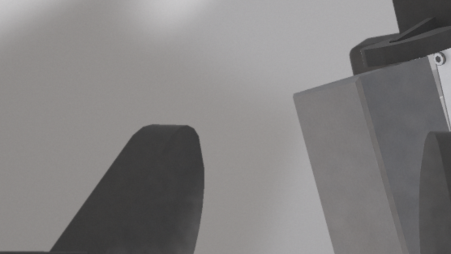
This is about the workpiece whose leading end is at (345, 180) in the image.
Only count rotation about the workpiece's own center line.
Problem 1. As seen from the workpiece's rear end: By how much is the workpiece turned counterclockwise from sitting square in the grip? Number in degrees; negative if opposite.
-6

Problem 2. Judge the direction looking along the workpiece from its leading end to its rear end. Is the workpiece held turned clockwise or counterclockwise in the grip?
counterclockwise

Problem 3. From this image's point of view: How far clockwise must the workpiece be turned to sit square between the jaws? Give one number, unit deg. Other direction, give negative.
+6

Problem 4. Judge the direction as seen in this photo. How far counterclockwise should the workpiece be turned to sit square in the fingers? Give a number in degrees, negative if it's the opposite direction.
-6
